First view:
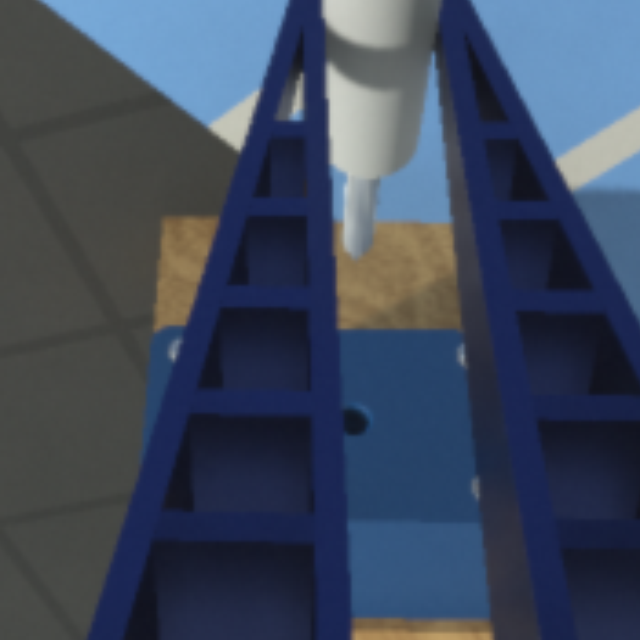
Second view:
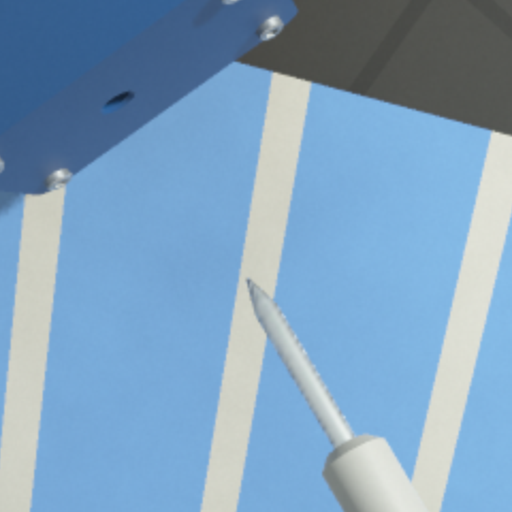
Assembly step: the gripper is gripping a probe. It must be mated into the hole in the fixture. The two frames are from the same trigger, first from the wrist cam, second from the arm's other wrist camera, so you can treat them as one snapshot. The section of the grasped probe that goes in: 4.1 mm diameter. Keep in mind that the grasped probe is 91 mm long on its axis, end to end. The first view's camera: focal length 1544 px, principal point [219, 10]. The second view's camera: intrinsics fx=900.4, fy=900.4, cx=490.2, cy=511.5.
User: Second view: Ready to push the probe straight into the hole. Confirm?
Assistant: Not yet. Swing the probe's back end 3.6° to the right and 18.3° further from the camera, pivoting on its leading end. Move the probe 1.2 mm to the left and 2.0 mm nearer to the camera. Then push it straight in.

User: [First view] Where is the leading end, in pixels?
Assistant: [355, 258]

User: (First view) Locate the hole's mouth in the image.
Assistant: [352, 418]

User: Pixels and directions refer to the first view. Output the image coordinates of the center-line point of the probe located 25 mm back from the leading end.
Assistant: [364, 173]

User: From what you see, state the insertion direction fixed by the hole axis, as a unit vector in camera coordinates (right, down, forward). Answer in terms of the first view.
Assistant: [0.01, 0.79, 0.61]

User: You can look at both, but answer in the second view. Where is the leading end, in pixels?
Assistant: [247, 278]

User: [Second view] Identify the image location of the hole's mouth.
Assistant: [118, 102]

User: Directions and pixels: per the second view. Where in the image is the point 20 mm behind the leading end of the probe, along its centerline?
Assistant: [307, 380]

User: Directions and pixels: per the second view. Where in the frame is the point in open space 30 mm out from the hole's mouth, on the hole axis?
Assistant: [234, 272]

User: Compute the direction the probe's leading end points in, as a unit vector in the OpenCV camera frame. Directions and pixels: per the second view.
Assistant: [-0.51, -0.85, 0.07]

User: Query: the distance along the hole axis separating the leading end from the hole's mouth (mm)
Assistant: 31.7

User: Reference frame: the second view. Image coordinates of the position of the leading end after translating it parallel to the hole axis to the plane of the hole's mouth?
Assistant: [127, 101]

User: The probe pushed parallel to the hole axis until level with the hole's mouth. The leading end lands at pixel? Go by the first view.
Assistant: [347, 406]
